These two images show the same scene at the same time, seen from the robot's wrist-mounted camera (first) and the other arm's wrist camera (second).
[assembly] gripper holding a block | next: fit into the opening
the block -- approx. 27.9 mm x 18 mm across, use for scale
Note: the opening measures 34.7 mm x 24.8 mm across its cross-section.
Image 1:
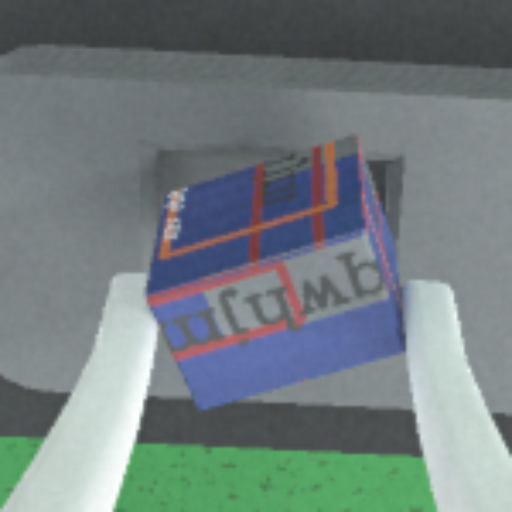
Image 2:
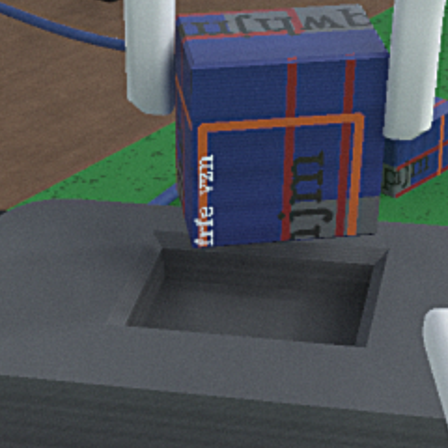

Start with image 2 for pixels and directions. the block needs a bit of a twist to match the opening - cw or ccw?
cw
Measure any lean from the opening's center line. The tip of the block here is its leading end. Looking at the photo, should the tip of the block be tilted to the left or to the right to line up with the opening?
To the right.
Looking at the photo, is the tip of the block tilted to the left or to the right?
To the left.
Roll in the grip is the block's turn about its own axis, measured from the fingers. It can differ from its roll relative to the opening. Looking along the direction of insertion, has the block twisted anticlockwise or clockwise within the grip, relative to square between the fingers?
anticlockwise
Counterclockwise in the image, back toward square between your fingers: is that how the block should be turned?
No
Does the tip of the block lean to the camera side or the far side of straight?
It leans to the far side, by 2°.
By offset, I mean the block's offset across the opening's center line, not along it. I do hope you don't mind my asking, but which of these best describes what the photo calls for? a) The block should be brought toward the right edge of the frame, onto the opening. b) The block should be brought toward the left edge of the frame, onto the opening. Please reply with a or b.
b
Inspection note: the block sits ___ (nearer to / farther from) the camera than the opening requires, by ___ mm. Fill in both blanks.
Farther from, 7 mm
